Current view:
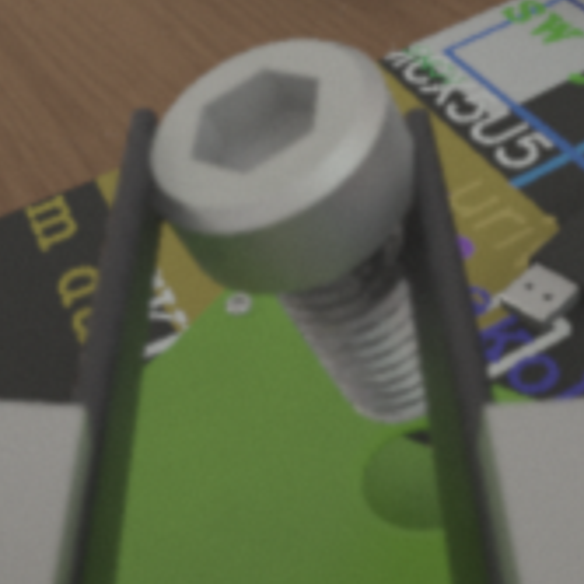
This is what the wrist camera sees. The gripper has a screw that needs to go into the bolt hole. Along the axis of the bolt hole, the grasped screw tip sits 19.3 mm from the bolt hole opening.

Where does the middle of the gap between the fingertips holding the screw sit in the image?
(280, 166)

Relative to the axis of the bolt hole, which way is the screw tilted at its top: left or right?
left

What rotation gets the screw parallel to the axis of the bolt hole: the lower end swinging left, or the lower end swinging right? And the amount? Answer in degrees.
12 degrees left

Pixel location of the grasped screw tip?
(406, 369)

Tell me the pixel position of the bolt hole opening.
(426, 473)

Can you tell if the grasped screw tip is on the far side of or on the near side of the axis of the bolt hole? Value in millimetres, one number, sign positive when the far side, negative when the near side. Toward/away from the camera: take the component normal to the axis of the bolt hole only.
+6.3

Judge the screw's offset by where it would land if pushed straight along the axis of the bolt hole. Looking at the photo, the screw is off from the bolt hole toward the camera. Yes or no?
No

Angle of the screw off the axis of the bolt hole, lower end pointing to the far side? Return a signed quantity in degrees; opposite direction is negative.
+4

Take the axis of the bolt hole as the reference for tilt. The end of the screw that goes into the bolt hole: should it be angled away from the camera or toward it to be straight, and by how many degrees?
Toward the camera, 4°

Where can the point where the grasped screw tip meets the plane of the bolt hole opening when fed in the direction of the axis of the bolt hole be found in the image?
(419, 443)

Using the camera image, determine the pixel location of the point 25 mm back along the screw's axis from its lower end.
(346, 272)

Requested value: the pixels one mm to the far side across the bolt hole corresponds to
5.0
